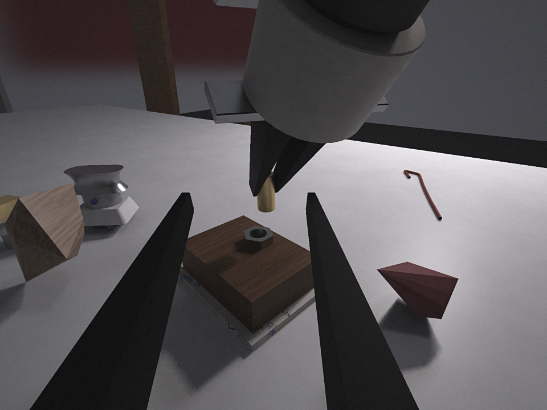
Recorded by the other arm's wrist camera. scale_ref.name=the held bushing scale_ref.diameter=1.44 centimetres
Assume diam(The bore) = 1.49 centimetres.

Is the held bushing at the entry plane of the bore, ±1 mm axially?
no

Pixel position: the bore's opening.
[258, 233]

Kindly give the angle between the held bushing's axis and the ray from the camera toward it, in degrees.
58°

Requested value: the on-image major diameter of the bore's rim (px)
18 px

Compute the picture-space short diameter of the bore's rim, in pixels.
9 px

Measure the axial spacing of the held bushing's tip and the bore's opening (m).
0.023 m

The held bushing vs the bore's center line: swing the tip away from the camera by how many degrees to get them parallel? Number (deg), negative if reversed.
-5

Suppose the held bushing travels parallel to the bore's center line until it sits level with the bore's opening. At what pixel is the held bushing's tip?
[266, 232]

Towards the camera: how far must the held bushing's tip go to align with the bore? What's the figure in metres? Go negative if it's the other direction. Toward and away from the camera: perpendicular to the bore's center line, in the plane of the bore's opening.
0.001

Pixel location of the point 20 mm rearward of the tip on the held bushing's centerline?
[265, 185]
